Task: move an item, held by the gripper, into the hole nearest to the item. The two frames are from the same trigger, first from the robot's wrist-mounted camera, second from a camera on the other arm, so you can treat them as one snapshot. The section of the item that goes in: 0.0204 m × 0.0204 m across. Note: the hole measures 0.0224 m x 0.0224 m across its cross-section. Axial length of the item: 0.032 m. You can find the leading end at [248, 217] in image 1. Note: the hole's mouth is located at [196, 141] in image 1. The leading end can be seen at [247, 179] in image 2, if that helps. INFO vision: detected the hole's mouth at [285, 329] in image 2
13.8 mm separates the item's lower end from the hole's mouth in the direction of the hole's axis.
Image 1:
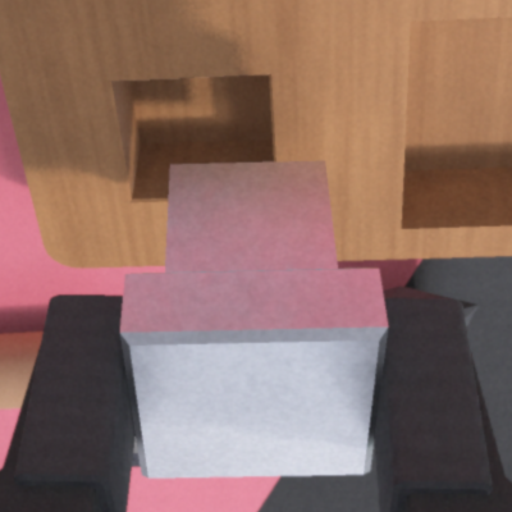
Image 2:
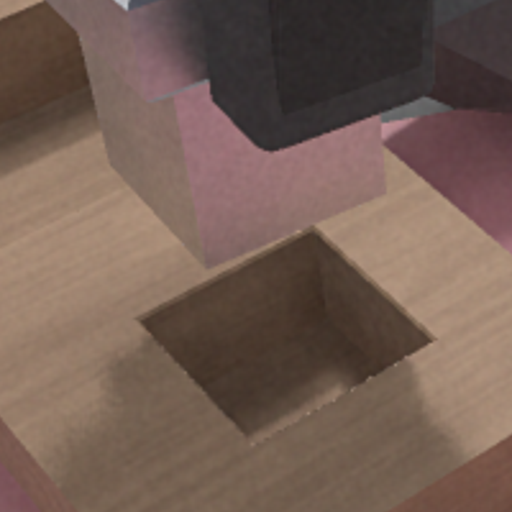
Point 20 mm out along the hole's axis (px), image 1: [188, 235]
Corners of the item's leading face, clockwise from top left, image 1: [170, 164], [325, 160], [319, 264], [178, 268]
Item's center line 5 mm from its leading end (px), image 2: [240, 137]
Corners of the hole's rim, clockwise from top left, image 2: [138, 319], [312, 227], [433, 339], [253, 442]
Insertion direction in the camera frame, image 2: [0.00, 0.60, 0.80]
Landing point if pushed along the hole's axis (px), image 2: [267, 278]
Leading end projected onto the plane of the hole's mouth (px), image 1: [249, 154]

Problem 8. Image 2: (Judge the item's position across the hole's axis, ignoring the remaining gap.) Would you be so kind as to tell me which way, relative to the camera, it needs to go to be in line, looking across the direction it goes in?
Toward the camera

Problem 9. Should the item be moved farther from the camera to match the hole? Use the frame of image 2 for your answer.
No

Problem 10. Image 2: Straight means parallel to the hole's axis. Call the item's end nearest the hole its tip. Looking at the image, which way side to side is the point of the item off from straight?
Left

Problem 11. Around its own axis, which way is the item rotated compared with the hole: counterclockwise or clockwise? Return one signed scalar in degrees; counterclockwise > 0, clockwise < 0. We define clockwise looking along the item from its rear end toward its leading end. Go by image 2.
-3

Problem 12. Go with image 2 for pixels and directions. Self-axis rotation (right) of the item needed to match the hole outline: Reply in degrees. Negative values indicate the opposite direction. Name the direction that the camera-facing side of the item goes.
3

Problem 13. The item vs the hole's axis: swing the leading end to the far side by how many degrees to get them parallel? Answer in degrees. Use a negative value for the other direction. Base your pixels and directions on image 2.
3

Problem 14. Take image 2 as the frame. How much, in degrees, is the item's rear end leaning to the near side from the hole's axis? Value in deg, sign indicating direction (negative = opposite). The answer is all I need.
-3

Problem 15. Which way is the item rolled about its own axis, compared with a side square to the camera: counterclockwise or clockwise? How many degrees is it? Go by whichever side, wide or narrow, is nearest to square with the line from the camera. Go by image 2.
24 degrees counterclockwise
